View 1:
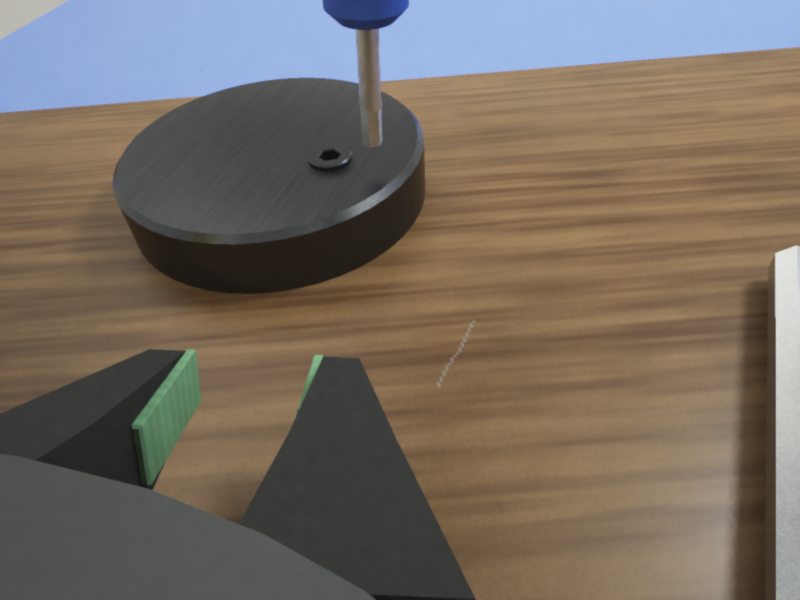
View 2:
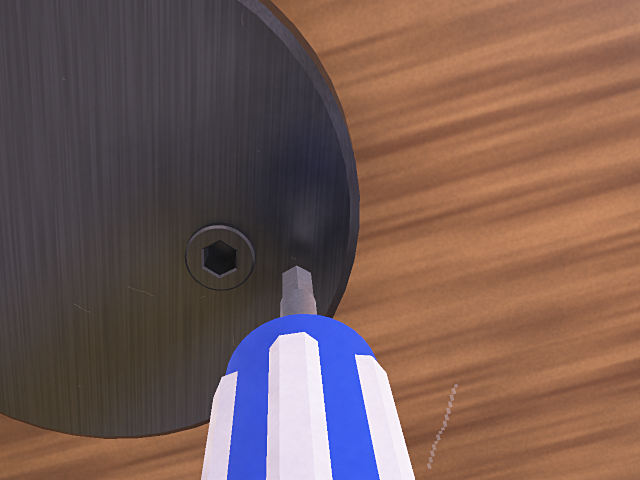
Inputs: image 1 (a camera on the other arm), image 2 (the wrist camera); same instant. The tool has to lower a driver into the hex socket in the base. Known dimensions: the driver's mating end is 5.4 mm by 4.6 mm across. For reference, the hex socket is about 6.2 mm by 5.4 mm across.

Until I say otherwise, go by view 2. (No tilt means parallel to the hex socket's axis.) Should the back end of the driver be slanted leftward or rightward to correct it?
It should be slanted leftward.
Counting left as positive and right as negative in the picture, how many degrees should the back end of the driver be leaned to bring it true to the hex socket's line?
2.4°
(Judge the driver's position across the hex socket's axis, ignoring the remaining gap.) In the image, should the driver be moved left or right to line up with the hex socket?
Left
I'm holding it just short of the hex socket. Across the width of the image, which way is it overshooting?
To the right.
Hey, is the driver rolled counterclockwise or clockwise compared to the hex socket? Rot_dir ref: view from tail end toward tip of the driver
Counterclockwise
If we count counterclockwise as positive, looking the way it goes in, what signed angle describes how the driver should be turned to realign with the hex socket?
-3.4°
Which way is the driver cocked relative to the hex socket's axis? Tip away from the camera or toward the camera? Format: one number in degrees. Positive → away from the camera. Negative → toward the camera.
1.4
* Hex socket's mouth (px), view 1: (329, 154)
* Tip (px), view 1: (372, 143)
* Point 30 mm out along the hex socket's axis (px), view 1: (311, 42)
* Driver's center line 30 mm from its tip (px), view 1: (366, 23)
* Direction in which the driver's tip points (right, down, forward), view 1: [0.02, 0.72, 0.69]
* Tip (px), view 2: (296, 280)
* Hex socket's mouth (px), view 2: (219, 259)
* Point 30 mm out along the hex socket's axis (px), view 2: (192, 342)
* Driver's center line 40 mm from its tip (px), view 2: (304, 412)
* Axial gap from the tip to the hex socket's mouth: 0.005 m
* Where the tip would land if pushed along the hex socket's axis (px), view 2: (297, 268)
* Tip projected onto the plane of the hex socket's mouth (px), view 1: (374, 160)
